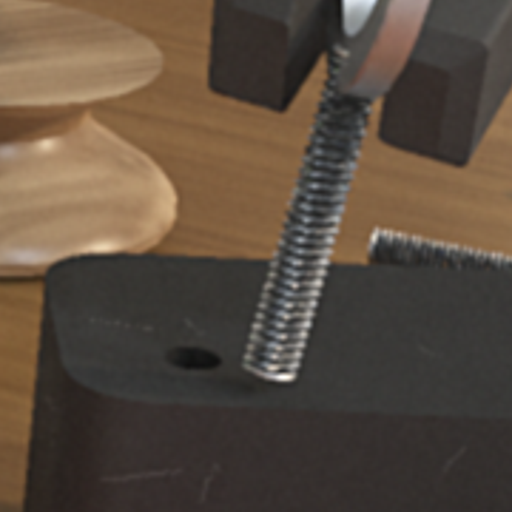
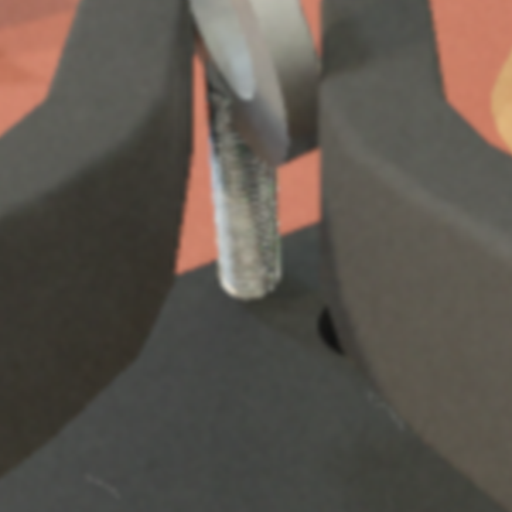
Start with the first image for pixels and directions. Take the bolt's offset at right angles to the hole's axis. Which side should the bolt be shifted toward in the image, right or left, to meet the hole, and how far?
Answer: Left, 7.0 mm

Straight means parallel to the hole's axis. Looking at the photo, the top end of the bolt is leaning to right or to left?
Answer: right

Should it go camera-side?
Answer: No.

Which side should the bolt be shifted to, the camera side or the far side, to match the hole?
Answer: The far side, 5.6 mm.

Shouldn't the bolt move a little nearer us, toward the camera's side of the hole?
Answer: No

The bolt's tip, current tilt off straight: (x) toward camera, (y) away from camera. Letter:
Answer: x
